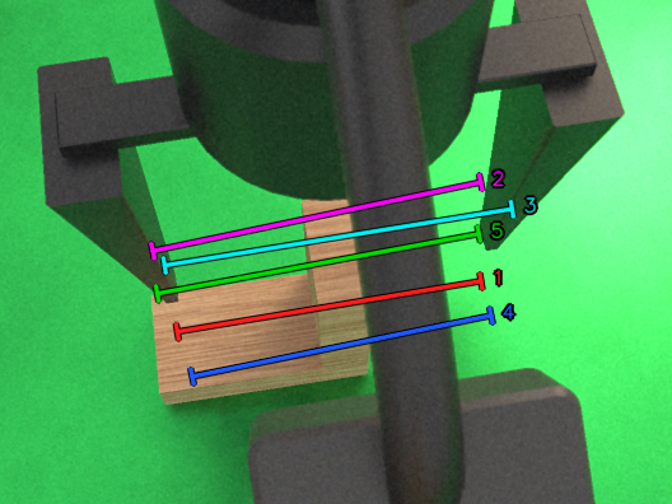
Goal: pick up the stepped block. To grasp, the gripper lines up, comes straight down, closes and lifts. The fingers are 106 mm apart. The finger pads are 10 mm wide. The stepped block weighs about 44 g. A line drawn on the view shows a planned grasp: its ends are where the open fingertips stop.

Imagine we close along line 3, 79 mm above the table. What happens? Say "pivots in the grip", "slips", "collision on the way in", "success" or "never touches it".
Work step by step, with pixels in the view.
Open fingertips: (164, 265) and (512, 208)
Way in: clear.
Between the pads: nothing. They close 6 mm short of it.
Answer: never touches it
